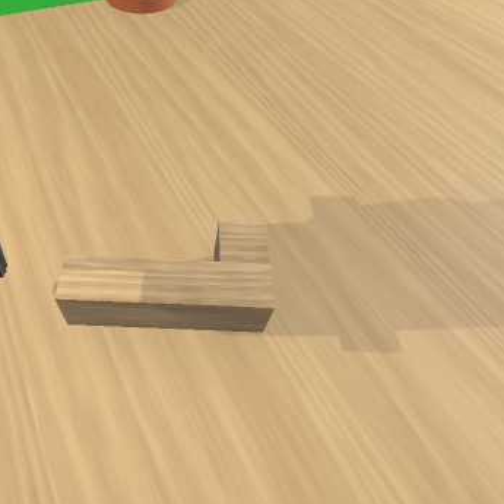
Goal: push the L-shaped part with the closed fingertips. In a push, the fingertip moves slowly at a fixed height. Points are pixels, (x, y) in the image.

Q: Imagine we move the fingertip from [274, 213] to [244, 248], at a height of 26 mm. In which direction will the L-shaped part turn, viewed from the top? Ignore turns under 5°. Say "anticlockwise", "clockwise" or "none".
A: clockwise
